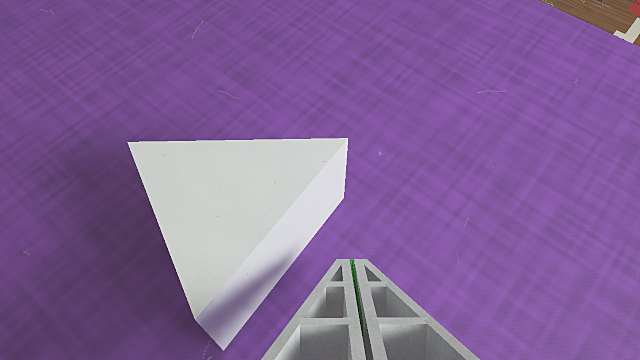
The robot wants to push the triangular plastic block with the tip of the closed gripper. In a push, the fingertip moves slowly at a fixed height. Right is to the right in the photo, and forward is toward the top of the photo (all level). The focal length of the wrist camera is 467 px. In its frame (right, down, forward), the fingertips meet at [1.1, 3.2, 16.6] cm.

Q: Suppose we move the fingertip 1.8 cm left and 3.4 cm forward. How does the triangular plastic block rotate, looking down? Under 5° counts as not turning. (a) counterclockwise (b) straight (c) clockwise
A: a

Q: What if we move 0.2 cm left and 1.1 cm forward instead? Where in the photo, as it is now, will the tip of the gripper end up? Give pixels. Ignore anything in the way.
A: [345, 240]
